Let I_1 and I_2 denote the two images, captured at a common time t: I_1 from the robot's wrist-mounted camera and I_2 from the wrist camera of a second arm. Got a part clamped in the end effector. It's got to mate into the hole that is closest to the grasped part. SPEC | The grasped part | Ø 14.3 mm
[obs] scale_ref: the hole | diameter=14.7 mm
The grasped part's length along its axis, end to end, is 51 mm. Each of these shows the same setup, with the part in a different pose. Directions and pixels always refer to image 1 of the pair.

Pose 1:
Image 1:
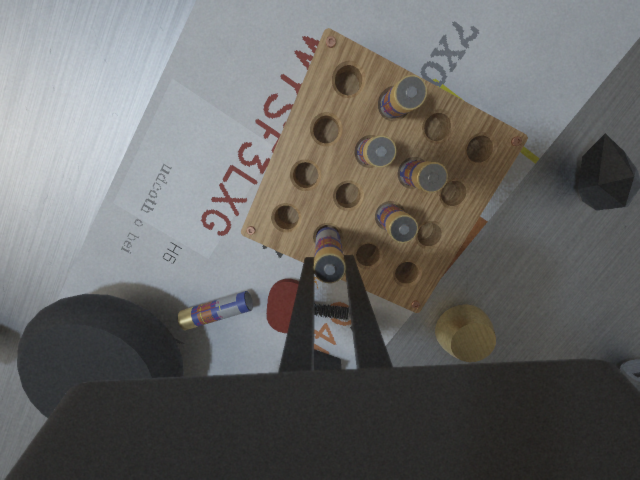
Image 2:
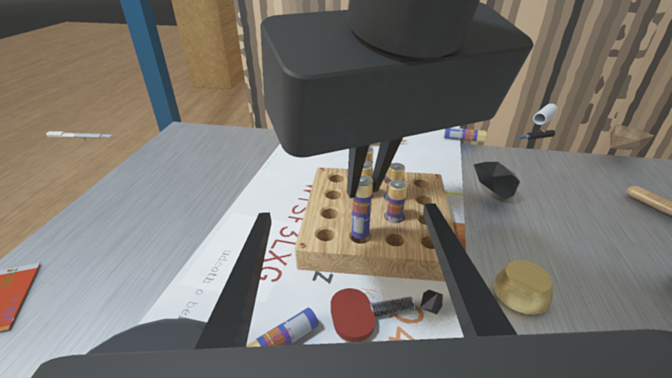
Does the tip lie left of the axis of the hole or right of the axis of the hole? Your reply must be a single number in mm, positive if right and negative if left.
0
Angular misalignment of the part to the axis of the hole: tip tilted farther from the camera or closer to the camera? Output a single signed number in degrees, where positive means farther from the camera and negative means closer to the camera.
0
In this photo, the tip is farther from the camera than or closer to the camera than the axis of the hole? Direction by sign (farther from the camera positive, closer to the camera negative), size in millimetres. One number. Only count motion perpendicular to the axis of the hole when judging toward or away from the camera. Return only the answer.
0
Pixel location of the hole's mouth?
[327, 237]

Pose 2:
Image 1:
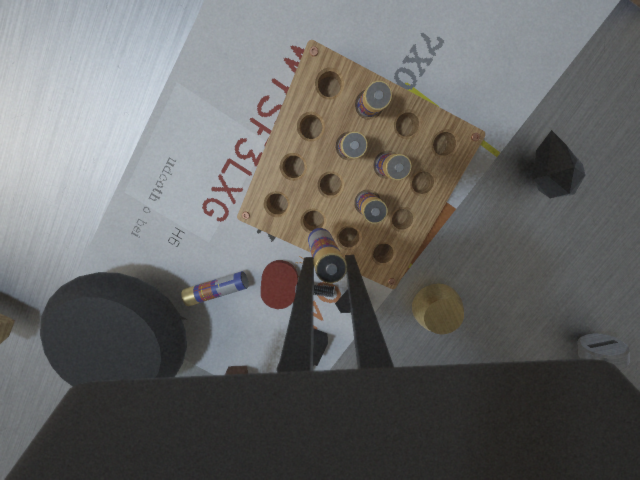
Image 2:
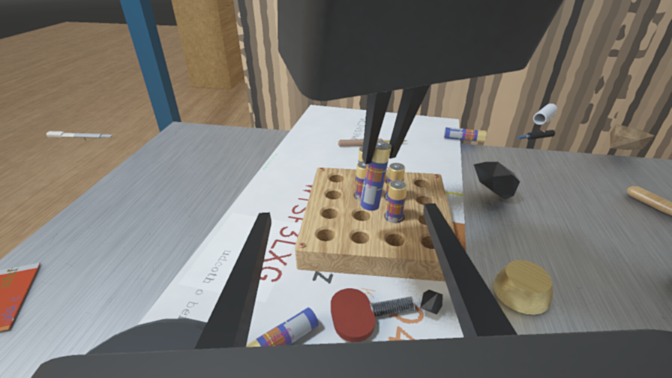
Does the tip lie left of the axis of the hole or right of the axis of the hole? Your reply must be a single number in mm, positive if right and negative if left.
5
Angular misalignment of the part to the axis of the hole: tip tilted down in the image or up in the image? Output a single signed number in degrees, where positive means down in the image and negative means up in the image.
1
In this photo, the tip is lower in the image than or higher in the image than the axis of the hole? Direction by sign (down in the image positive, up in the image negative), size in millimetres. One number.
4
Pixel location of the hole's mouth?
[313, 221]

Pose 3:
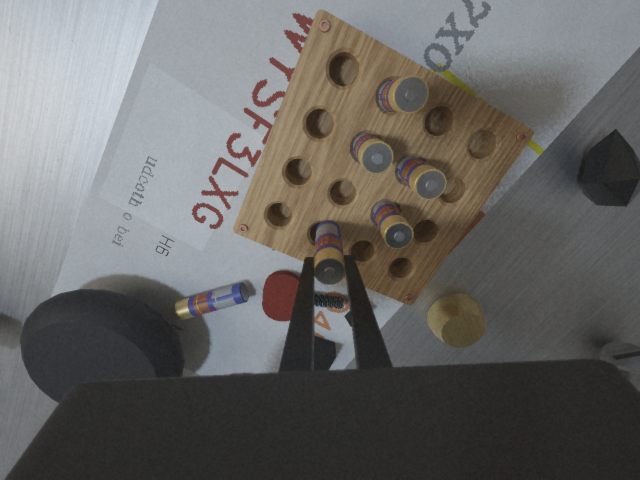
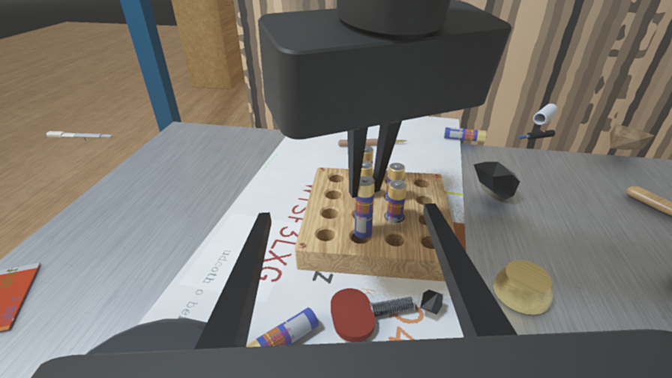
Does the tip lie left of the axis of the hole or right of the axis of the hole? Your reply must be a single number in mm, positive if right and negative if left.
4
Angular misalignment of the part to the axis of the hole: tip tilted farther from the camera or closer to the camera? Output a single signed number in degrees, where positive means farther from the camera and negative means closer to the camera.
1
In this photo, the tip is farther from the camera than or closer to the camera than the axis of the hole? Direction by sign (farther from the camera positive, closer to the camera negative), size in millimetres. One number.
-2
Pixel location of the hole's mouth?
[322, 234]

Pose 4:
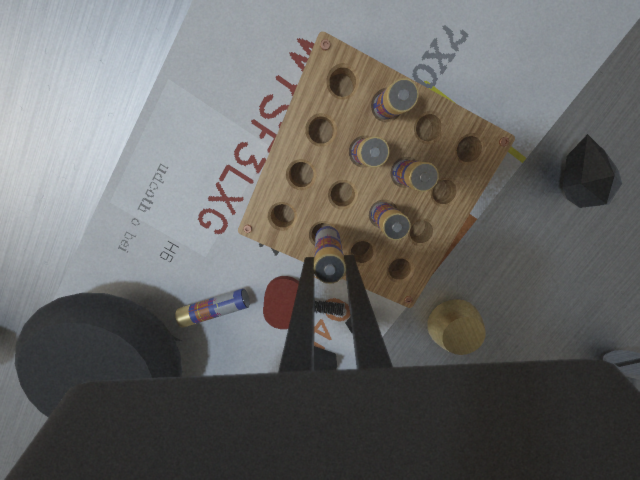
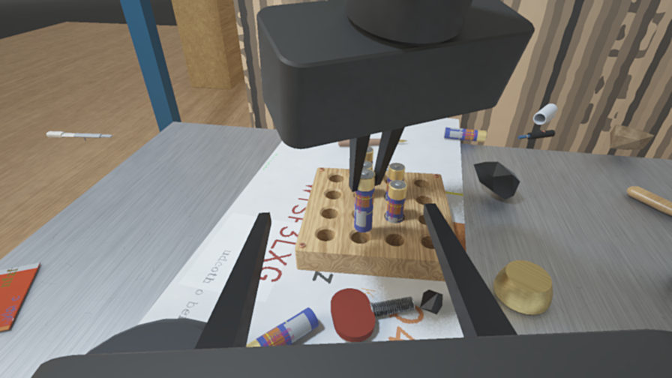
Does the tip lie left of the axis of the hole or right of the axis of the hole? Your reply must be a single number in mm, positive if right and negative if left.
3
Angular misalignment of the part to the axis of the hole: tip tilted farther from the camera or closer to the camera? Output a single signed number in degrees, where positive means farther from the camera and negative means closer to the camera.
-1
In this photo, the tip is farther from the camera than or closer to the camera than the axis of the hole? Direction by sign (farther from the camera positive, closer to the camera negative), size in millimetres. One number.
-1
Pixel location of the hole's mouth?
[323, 235]
